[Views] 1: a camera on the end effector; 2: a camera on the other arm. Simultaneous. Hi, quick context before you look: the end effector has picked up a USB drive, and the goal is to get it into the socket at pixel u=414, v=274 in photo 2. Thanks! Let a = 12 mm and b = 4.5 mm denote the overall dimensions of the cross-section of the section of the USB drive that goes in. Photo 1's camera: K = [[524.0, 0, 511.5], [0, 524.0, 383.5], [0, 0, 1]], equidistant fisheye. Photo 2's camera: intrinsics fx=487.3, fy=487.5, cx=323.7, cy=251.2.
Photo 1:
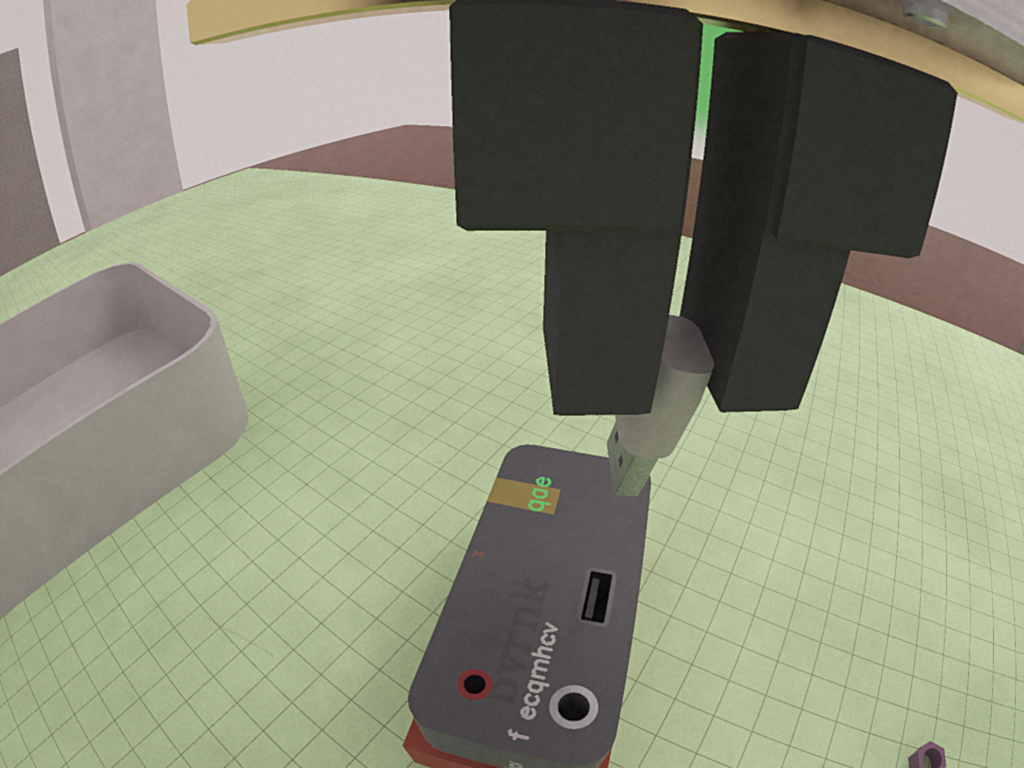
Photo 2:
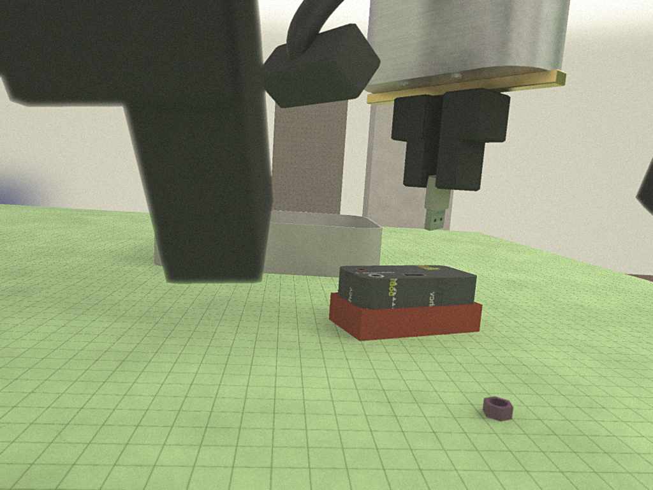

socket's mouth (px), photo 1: [597, 596]
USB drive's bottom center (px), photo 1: [621, 469]
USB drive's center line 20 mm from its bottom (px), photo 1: [658, 392]
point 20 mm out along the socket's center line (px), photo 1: [610, 539]
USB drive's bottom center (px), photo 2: [433, 228]
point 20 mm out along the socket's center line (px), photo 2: [417, 240]
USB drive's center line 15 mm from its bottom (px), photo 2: [436, 203]
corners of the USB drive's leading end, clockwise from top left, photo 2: [423, 229], [437, 226], [443, 227], [430, 231]
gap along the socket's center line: 27.1 mm
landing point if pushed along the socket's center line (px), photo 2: [429, 274]
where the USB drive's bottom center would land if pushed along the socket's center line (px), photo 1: [603, 555]
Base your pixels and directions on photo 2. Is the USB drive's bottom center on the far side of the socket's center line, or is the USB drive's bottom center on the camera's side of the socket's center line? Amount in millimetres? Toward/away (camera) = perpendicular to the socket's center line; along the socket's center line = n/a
6.5 mm to the far side
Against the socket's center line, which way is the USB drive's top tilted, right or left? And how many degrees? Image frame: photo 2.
1° right
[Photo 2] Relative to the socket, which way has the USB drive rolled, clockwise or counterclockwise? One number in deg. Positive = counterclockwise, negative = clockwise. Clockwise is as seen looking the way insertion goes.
16
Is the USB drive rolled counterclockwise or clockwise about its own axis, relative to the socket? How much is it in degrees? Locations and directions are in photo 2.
16° counterclockwise
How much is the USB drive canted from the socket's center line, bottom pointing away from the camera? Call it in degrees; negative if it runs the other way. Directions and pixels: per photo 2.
11
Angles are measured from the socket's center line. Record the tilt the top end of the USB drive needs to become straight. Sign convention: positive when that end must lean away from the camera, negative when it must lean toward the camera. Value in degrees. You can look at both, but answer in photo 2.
11°
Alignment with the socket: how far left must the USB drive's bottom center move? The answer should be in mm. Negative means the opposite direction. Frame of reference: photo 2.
8.6
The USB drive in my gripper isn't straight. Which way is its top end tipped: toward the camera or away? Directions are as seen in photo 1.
Toward the camera.
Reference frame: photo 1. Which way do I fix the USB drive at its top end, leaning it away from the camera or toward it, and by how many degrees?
Away from the camera, 5°
